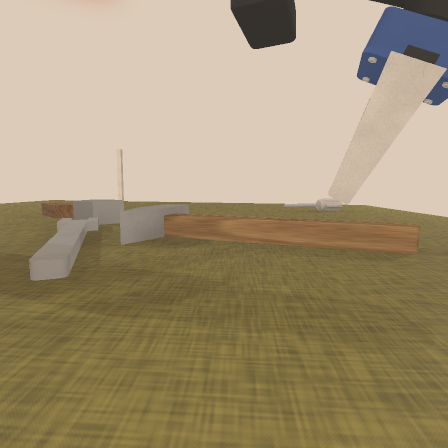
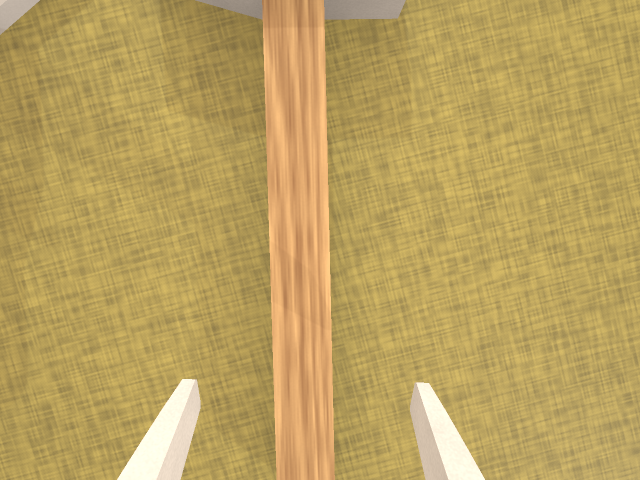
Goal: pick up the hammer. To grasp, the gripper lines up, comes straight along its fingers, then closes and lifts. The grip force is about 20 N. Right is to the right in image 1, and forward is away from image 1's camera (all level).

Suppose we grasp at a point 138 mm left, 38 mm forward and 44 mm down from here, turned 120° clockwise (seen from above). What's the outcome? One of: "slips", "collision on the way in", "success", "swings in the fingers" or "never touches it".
collision on the way in
